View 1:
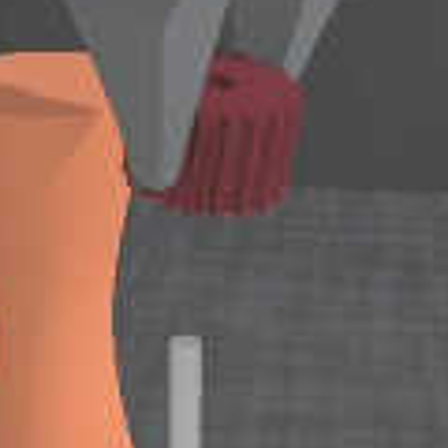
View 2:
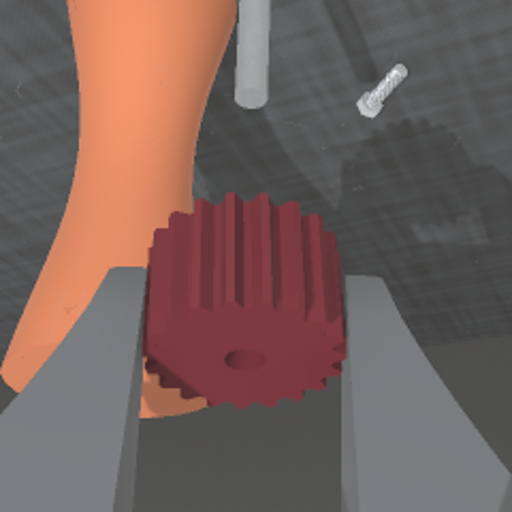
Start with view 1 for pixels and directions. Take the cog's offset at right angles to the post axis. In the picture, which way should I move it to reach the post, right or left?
left

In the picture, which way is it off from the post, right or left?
right

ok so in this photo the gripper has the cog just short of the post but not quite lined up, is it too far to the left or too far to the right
too far to the right

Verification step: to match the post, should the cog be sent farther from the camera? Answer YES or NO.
YES

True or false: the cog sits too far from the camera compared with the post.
False

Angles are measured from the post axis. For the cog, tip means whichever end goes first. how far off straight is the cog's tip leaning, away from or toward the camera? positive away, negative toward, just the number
+7°

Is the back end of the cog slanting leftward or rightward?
It slants rightward.
